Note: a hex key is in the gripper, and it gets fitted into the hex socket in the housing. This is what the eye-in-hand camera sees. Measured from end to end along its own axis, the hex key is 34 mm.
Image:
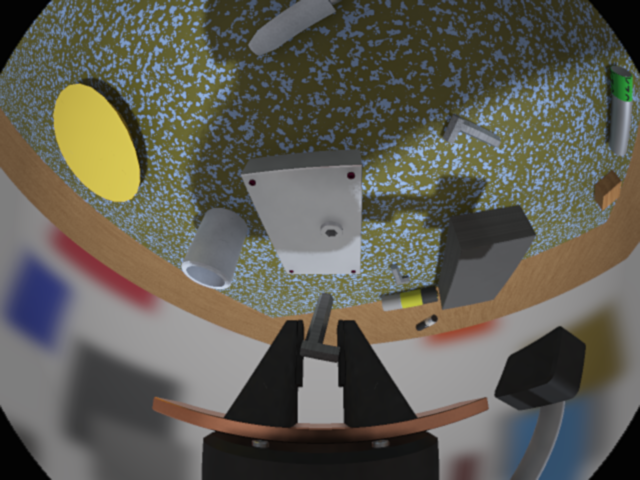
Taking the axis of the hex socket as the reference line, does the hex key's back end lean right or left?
Left
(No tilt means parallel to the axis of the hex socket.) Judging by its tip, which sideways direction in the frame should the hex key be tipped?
Left
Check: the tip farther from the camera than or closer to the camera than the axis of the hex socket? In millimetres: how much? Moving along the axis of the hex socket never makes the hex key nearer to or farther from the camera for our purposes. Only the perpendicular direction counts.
Closer, 7.0 mm
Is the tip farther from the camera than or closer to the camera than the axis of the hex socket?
Closer
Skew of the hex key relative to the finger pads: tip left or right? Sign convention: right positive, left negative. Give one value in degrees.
12
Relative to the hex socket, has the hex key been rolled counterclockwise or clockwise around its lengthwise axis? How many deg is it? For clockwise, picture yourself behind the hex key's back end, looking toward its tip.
Can't tell exactly from this view: probably between 32 degrees clockwise and 2 degrees clockwise. A closer look or another angle would help.
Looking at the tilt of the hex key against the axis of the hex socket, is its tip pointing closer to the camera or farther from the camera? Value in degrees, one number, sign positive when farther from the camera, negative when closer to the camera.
22
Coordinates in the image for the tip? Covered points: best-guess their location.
x=326, y=297
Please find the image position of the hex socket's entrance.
x=331, y=233
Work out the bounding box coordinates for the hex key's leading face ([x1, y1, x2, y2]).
[320, 292, 332, 301]
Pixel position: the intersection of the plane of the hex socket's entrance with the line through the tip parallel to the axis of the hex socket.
x=331, y=225
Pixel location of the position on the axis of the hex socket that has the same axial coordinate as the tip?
x=326, y=302
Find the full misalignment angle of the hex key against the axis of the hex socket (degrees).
23 degrees
